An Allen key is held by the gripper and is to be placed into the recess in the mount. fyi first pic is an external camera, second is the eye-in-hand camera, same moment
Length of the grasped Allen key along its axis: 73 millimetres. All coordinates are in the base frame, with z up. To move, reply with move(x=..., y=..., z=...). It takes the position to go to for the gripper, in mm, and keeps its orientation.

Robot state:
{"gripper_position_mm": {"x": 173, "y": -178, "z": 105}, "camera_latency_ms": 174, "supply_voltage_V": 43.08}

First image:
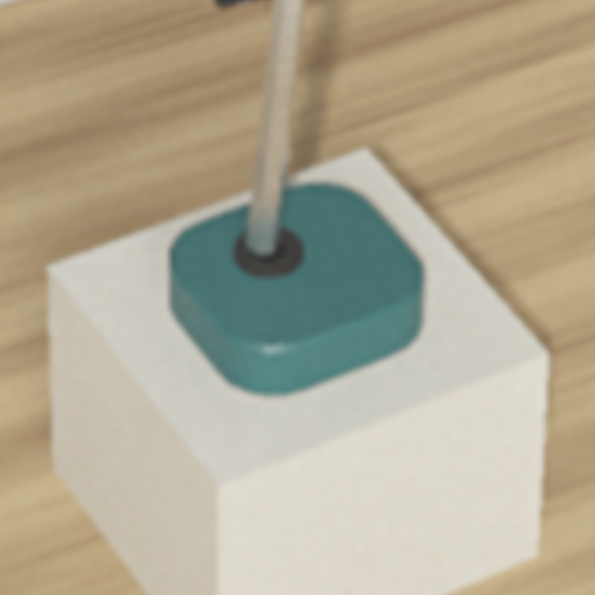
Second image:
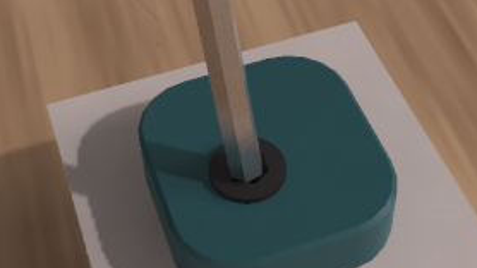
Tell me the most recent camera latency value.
174 ms

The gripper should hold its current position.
move(x=173, y=-178, z=105)
